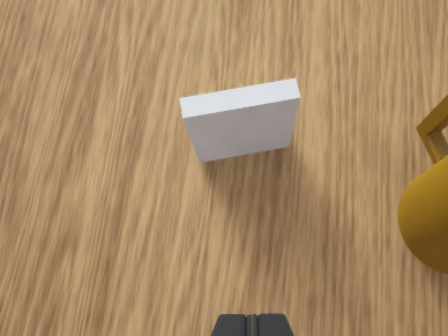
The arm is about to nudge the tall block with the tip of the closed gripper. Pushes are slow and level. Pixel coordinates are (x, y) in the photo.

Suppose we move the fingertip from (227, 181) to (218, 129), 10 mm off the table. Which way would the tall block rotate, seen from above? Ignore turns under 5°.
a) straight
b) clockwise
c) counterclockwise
b
